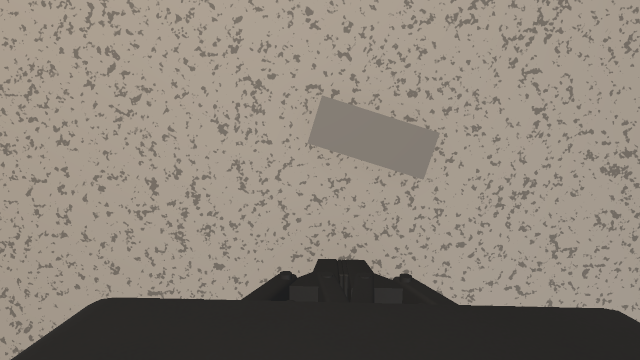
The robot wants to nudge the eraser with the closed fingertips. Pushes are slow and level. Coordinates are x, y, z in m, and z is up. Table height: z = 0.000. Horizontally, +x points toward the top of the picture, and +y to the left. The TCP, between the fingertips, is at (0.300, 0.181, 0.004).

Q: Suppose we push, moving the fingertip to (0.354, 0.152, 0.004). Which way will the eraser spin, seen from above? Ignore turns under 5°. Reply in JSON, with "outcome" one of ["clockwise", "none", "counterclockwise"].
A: {"outcome": "counterclockwise"}
